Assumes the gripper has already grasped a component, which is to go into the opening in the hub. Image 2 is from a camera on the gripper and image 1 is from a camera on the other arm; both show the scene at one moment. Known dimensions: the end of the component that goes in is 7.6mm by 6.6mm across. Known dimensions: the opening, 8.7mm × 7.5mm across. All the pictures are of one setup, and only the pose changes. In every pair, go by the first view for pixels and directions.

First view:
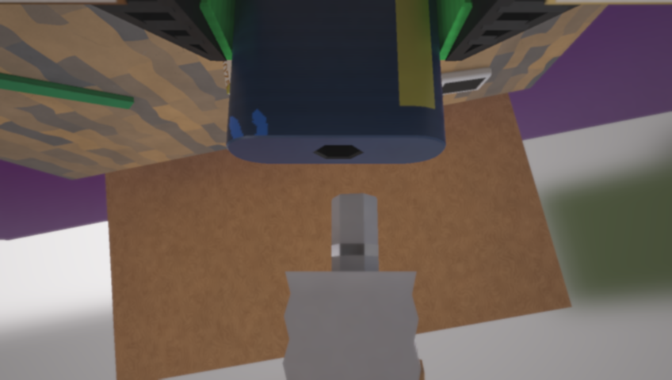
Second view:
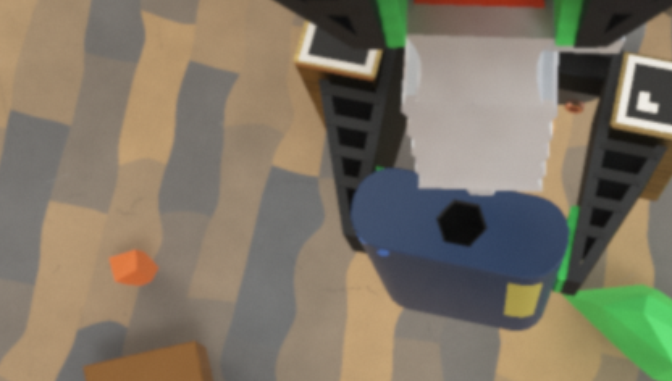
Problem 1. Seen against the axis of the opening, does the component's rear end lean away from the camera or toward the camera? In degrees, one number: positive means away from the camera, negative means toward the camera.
0
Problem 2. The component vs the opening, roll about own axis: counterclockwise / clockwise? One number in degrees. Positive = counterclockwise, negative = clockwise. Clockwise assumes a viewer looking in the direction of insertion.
10
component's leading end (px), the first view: [354, 197]

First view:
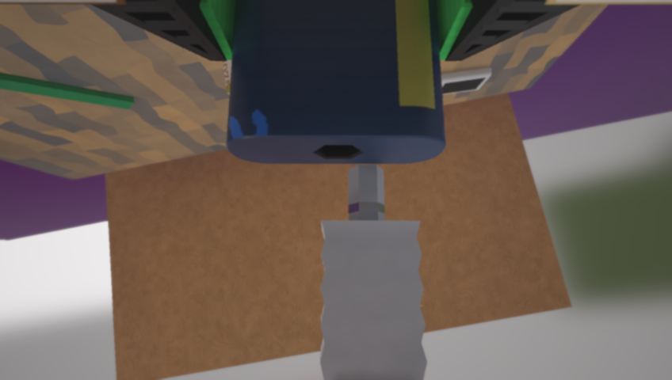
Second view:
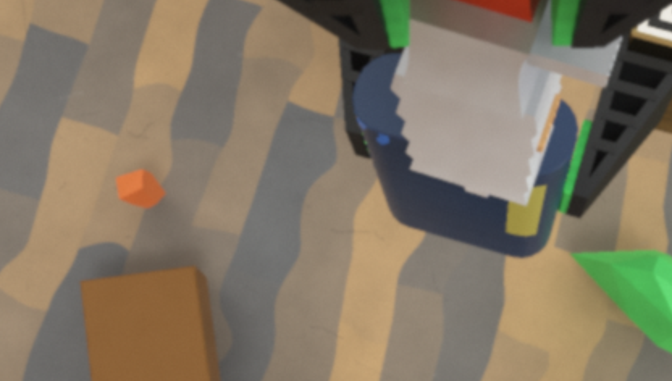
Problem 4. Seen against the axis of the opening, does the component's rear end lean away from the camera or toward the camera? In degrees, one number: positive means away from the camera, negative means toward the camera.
0
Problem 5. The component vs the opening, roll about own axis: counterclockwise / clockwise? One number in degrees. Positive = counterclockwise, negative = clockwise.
-2
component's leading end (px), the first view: [365, 168]

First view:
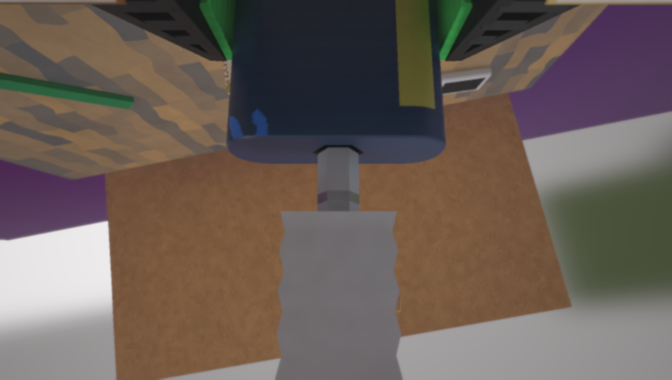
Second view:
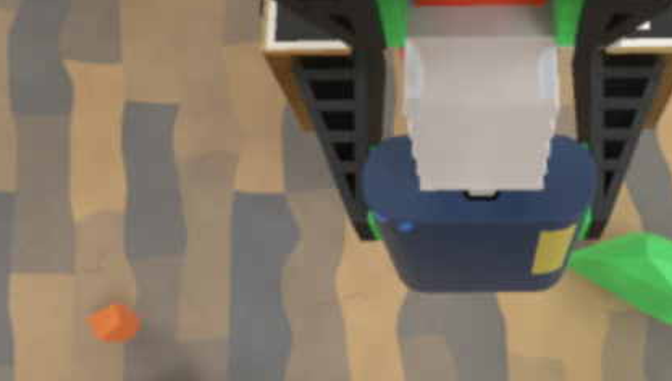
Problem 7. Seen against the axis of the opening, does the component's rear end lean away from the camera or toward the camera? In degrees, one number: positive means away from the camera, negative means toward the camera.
0
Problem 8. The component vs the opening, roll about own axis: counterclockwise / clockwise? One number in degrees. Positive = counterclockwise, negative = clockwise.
0
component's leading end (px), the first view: [338, 153]

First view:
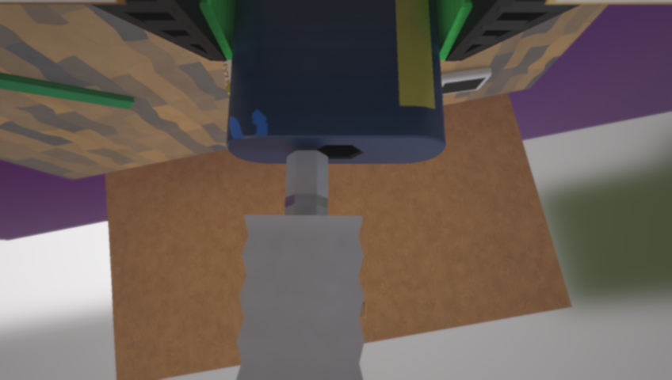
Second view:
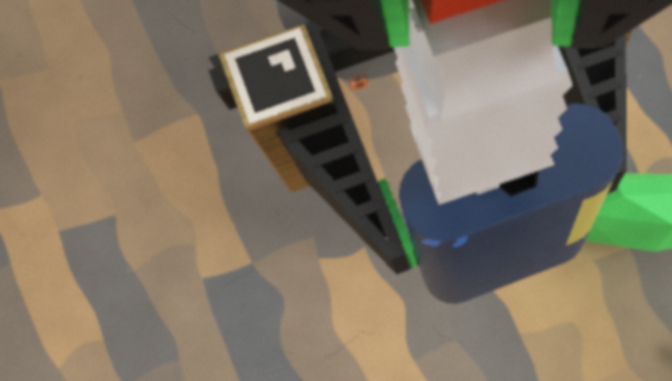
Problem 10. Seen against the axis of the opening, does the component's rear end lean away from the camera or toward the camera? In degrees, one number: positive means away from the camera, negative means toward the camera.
0
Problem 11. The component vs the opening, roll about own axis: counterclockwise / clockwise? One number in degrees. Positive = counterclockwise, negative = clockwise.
-2
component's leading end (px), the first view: [307, 155]
